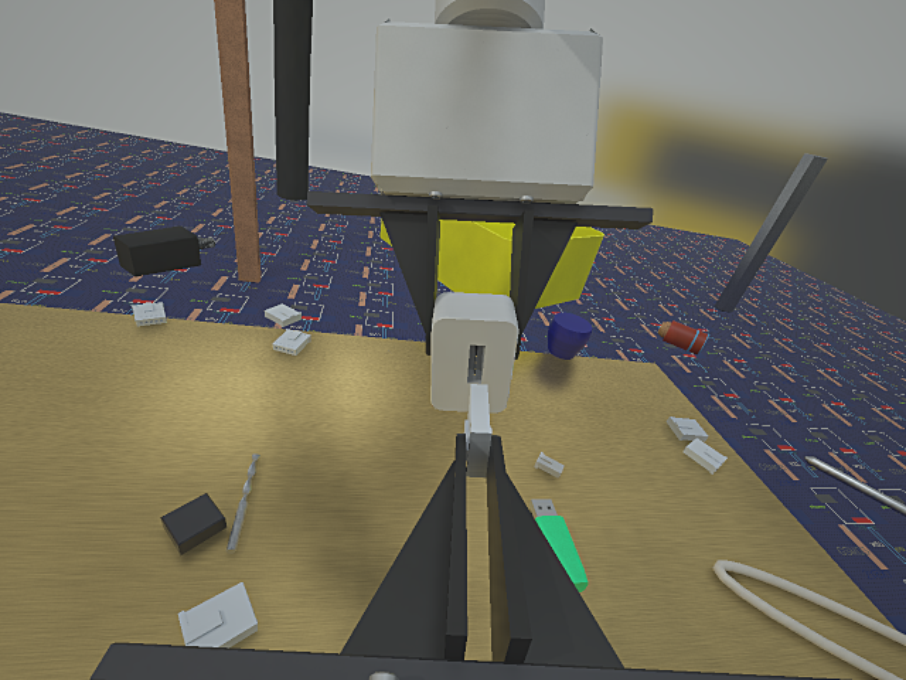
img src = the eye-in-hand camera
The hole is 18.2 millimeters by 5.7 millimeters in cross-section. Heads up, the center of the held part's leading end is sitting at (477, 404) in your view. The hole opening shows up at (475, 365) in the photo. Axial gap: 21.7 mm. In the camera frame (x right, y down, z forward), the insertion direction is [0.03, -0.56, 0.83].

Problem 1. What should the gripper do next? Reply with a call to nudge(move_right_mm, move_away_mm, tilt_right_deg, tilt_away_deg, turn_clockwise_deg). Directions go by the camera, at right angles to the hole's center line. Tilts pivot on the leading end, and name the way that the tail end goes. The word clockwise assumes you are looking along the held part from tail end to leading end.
nudge(0.0, 0.0, 0, 0, 0)
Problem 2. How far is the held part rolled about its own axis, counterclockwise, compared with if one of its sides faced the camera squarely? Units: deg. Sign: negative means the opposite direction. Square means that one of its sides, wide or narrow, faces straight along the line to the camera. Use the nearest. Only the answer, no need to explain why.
-5
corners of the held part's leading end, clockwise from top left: (470, 383), (487, 384), (483, 423), (467, 422)
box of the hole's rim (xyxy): [467, 345, 485, 383]
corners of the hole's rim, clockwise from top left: (469, 345), (485, 345), (481, 383), (467, 383)
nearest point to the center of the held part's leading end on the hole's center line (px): (477, 404)
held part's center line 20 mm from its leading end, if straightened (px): (478, 450)
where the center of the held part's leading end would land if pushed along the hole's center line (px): (475, 365)
